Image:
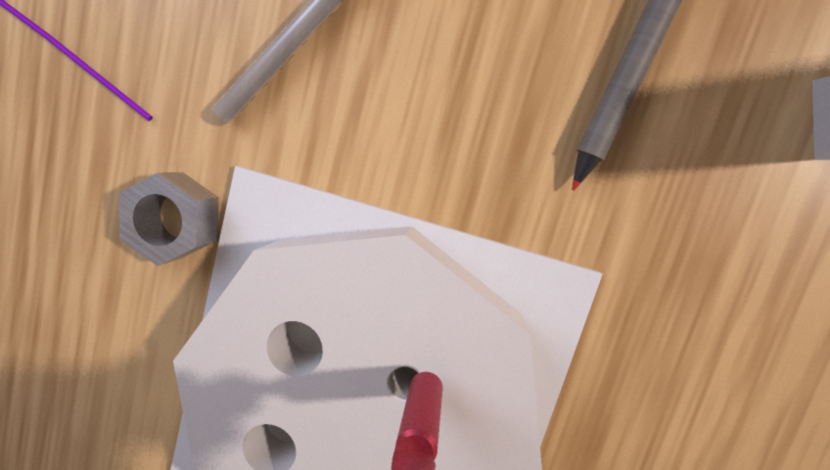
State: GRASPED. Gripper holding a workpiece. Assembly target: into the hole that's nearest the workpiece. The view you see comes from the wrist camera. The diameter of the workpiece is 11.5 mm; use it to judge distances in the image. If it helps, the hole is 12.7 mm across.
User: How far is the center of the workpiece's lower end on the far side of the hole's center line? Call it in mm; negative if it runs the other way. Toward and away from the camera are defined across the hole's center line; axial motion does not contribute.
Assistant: -4.3
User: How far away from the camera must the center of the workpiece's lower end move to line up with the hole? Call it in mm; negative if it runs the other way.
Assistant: +4.3
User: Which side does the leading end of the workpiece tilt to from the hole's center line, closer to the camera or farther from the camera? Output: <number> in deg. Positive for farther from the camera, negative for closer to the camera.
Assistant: +1
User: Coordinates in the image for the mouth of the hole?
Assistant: (405, 384)
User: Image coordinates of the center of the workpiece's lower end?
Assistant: (426, 385)
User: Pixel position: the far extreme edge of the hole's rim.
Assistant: (402, 399)
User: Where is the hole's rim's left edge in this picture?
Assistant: (388, 380)
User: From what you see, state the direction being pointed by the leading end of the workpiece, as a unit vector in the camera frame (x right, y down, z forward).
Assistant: [0.10, -0.12, 0.99]
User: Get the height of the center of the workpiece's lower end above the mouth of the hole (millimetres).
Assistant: 6.1 mm
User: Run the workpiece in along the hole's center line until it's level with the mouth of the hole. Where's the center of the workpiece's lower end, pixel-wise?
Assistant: (427, 377)
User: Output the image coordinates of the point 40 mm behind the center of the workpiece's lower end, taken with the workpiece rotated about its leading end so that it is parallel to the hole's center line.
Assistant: (415, 456)
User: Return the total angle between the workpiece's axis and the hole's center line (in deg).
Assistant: 1°
